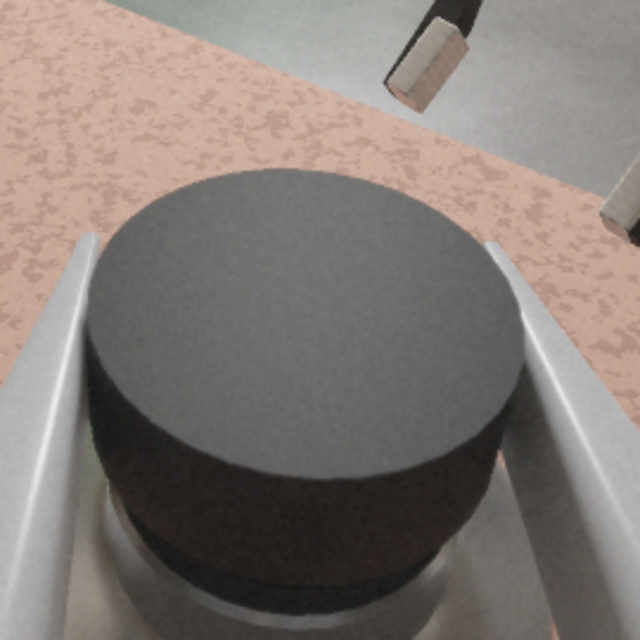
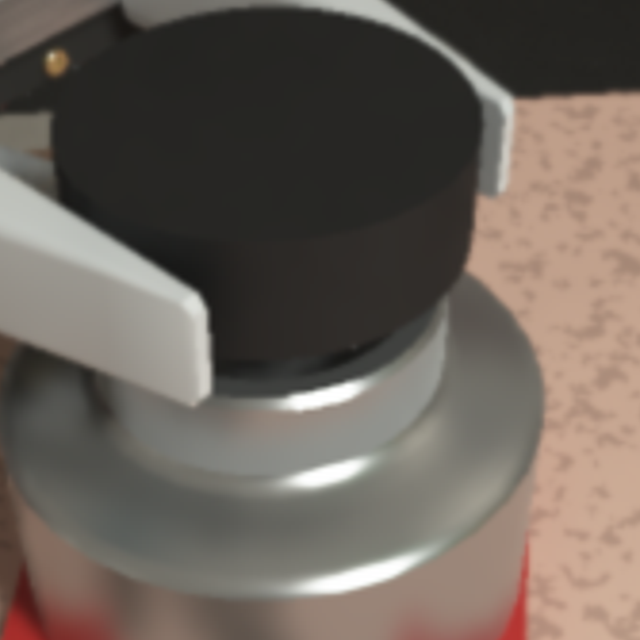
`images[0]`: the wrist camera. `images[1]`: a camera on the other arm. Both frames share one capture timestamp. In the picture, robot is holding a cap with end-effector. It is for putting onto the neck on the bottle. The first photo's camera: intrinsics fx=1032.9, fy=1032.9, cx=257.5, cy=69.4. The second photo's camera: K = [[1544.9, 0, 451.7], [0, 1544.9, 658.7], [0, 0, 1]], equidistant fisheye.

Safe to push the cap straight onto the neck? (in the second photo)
Yes. It's lined up and straight, so slide it straight on.
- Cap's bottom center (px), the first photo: (293, 398)
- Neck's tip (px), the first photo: (288, 450)
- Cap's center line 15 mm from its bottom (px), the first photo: (302, 323)
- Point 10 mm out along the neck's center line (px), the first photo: (293, 403)
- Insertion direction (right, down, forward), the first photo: [-0.07, 0.86, 0.50]
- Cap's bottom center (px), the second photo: (268, 225)
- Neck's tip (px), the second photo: (266, 278)
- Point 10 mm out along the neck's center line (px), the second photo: (265, 226)
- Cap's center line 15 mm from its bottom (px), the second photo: (266, 140)
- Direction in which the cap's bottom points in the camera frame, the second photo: [-0.06, 0.59, 0.80]
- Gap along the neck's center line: 10.5 mm
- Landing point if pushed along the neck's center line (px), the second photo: (269, 280)
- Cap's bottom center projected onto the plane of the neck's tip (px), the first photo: (287, 447)
